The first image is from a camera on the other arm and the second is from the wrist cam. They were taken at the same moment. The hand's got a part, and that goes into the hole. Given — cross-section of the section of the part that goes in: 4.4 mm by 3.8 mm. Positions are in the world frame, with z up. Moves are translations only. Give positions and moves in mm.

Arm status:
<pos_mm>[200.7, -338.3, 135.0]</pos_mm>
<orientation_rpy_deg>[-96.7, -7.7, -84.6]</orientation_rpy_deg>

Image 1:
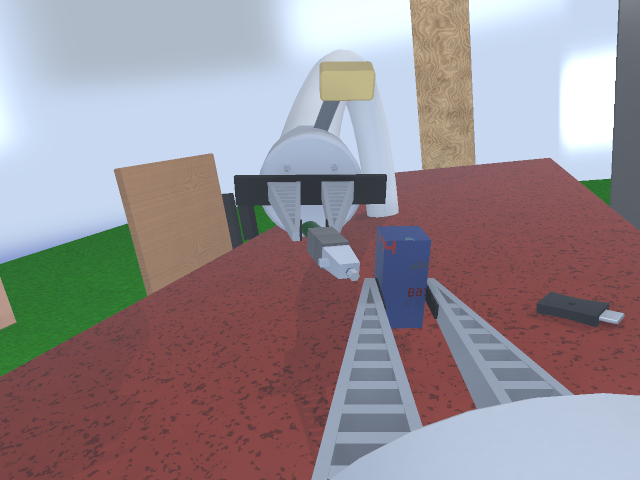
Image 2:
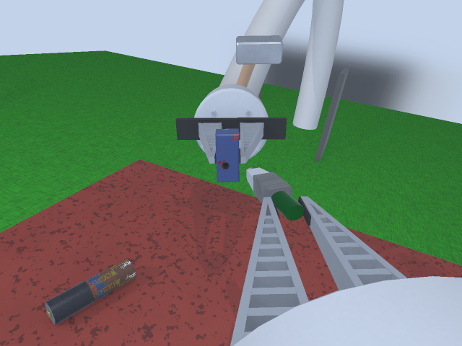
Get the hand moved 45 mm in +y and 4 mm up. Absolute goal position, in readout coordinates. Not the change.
[200.7, -293.3, 139.0]
